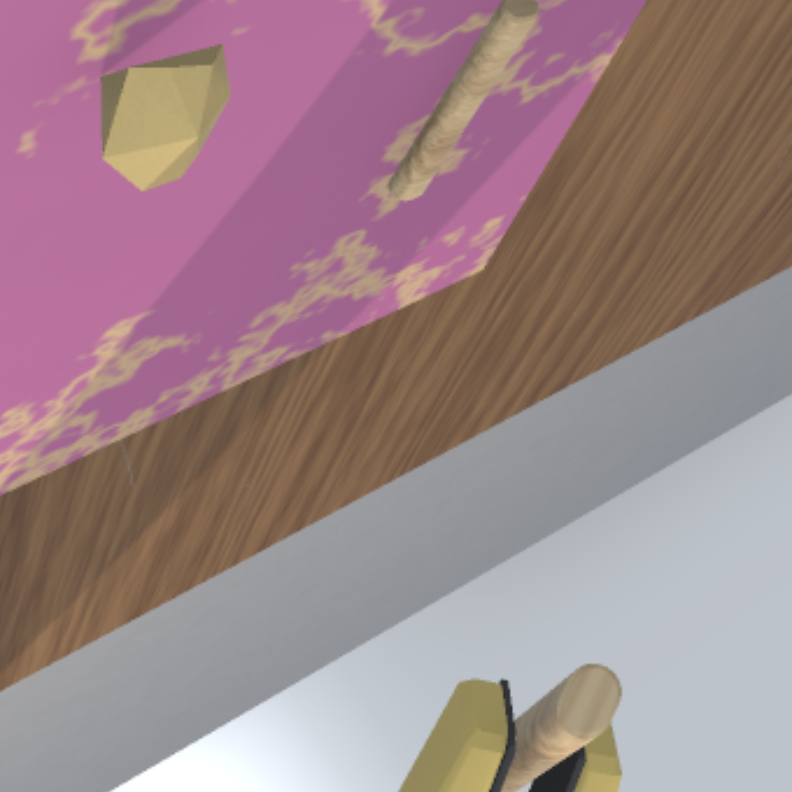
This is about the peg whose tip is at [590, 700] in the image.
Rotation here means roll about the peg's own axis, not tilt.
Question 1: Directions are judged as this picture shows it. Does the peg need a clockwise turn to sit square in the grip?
No
